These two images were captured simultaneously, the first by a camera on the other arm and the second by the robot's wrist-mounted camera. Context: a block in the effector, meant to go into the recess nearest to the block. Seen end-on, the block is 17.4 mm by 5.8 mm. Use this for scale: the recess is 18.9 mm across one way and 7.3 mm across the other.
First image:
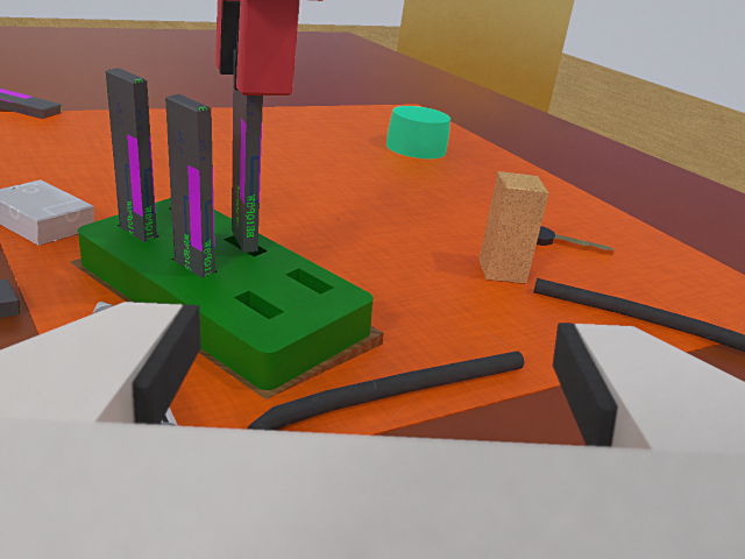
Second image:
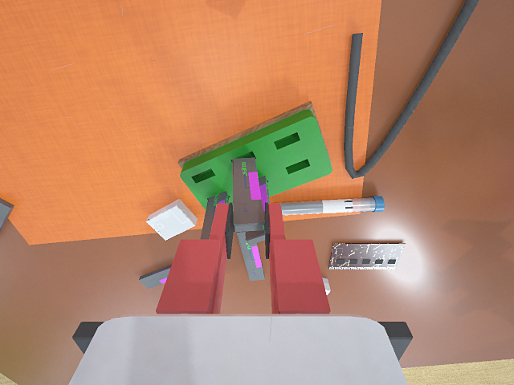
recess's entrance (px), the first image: [245, 245]
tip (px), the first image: [244, 241]
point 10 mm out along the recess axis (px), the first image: [245, 222]
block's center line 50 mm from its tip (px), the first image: [247, 123]
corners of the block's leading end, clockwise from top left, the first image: [233, 232], [244, 231], [255, 251], [244, 252]
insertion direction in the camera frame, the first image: [-0.08, 0.86, 0.51]
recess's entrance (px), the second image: [243, 159]
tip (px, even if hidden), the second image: [243, 160]
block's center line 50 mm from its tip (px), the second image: [247, 200]
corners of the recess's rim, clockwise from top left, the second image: [230, 160], [252, 151], [256, 158], [234, 167]
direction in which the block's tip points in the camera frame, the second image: [-0.08, -0.59, 0.80]
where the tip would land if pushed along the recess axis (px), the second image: [243, 159]
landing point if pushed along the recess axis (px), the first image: [244, 245]

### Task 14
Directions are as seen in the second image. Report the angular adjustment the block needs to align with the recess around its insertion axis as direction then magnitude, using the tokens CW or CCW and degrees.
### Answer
CCW 24.5

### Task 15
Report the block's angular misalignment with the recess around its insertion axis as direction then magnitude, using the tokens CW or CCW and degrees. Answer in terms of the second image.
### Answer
CW 24.5

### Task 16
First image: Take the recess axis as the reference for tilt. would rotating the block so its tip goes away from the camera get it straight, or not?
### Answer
no

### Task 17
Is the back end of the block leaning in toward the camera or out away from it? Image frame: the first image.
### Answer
toward
